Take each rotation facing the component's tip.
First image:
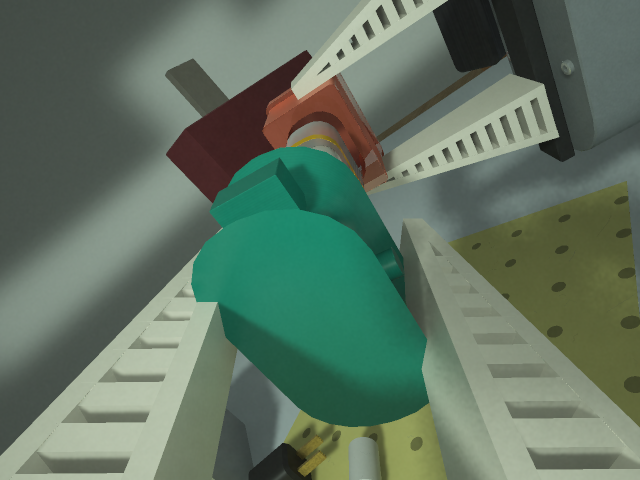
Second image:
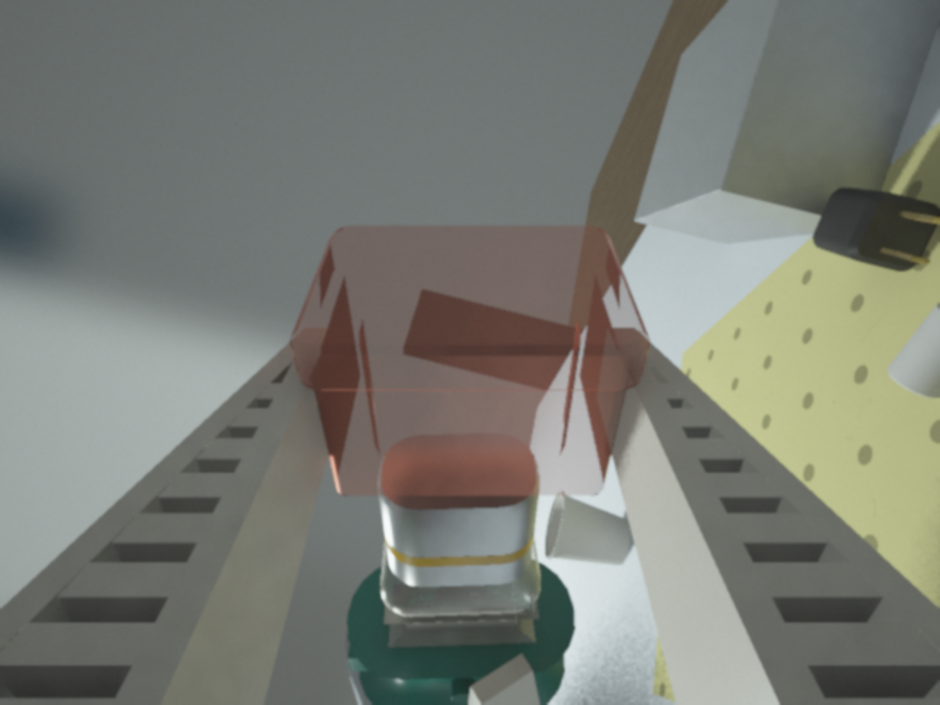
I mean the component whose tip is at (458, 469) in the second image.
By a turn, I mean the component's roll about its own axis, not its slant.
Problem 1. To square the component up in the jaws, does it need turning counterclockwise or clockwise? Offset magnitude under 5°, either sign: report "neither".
Counterclockwise
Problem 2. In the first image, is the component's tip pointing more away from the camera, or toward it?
Away
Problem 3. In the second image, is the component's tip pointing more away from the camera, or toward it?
Toward
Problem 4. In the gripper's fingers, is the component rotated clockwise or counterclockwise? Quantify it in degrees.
Clockwise, 29°
